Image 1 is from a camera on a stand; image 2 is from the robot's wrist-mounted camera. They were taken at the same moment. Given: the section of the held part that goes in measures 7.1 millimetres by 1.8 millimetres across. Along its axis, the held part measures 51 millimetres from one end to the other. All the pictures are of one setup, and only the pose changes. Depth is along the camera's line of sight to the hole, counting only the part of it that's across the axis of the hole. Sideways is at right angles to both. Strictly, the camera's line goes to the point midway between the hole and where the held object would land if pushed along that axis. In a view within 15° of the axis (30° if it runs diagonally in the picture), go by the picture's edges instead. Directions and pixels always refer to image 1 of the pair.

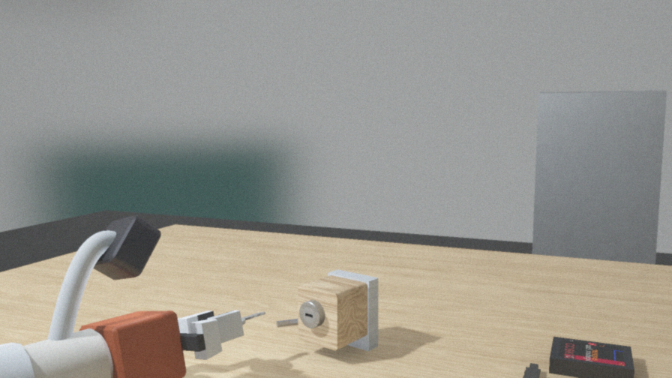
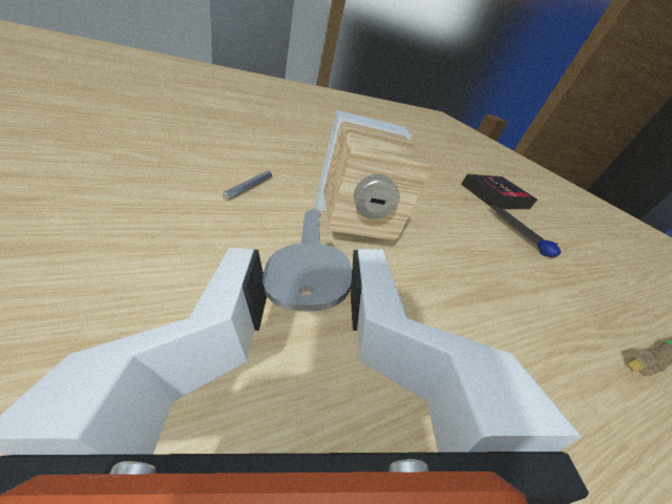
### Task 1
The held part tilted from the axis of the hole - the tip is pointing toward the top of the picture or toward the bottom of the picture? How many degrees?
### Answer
2 degrees down
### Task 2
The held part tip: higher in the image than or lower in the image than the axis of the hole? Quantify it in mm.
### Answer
14 mm higher
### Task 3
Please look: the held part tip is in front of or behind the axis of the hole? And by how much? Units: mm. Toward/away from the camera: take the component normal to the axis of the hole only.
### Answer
29 mm behind
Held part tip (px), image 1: (264, 312)
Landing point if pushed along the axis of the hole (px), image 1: (279, 307)
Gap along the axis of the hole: 18 mm

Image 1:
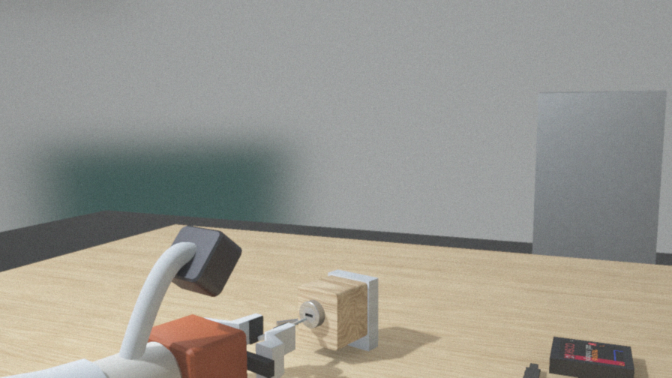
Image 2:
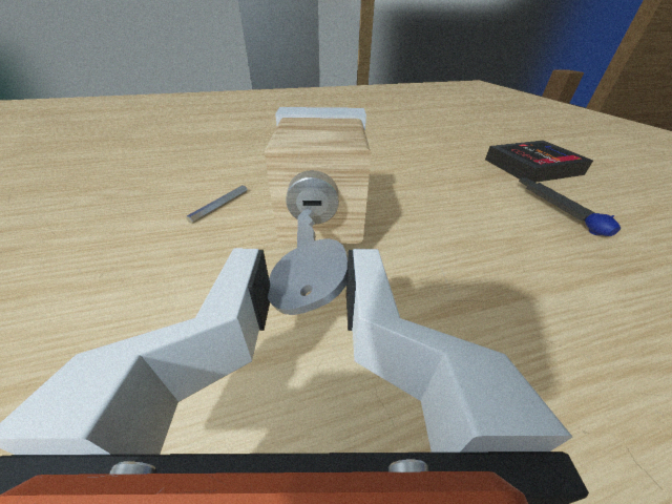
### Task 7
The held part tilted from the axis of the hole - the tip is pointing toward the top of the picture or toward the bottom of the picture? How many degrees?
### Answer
2 degrees up
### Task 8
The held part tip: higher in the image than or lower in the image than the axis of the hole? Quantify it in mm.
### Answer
2 mm lower
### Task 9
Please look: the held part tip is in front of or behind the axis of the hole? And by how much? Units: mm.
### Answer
4 mm behind
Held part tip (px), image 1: (305, 319)
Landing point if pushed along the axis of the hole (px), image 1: (306, 318)
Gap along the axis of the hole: 1 mm

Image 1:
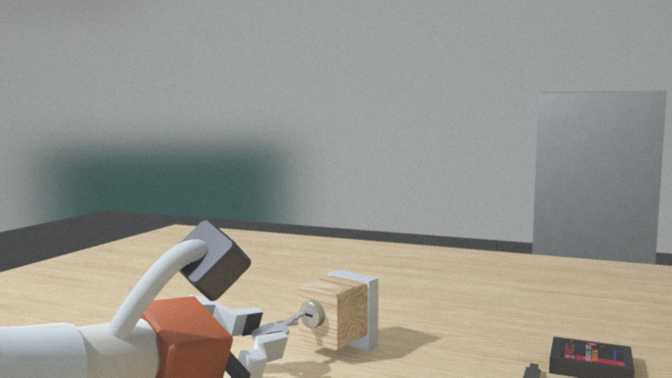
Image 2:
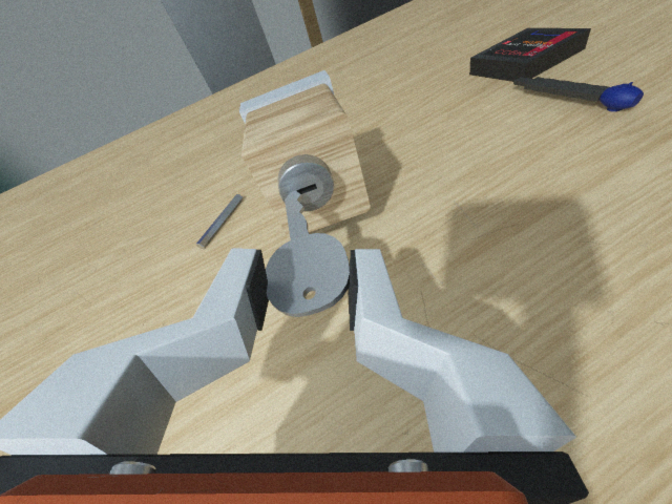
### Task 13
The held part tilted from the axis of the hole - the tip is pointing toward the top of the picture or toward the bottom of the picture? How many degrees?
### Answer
8 degrees up
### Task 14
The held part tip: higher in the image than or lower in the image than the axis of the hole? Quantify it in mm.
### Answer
3 mm higher
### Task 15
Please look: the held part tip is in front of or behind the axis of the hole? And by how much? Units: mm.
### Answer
4 mm behind
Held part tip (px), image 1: (303, 313)
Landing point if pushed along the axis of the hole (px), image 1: (303, 312)
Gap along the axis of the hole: 1 mm

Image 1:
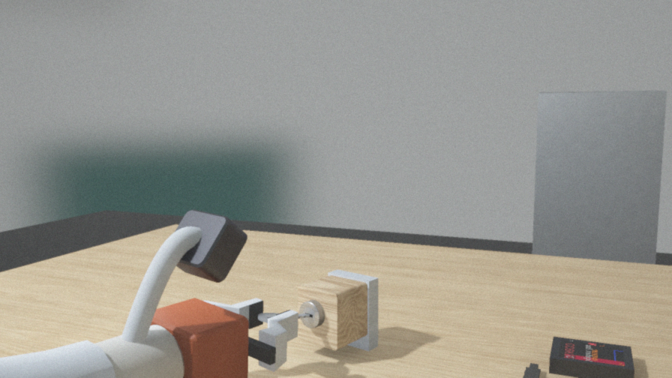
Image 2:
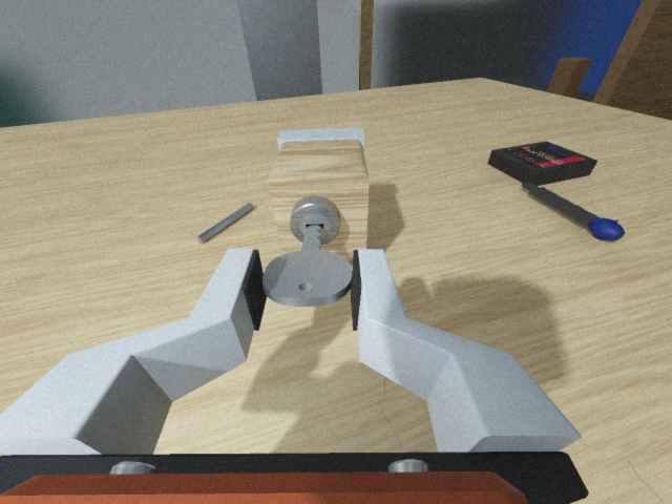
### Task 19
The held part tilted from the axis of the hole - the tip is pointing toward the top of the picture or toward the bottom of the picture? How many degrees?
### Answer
10 degrees down
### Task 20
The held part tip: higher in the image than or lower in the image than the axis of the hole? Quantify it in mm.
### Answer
0 mm
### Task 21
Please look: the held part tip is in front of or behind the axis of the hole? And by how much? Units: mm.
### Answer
0 mm
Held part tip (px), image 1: (308, 315)
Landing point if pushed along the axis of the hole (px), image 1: (308, 315)
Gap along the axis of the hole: 0 mm
